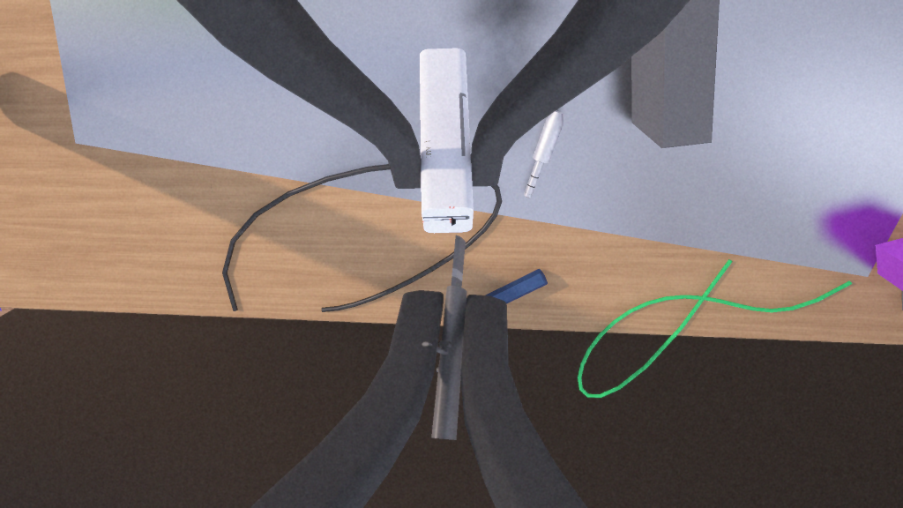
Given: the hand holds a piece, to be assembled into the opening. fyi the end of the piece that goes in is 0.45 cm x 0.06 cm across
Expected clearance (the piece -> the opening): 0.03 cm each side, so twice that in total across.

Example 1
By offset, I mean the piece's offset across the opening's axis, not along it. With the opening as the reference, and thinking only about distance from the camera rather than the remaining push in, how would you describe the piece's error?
Closer to the camera than the target
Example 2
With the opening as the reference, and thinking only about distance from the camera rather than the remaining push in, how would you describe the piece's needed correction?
Further from the camera
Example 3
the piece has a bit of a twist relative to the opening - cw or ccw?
ccw
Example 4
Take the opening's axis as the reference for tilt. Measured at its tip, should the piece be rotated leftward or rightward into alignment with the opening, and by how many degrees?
Leftward, 7°
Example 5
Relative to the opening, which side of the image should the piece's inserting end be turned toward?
Left
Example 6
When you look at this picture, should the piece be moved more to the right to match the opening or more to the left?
left
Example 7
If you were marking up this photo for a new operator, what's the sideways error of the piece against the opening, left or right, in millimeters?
Right, 2 mm
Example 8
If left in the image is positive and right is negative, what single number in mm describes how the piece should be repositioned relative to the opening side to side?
+2 mm
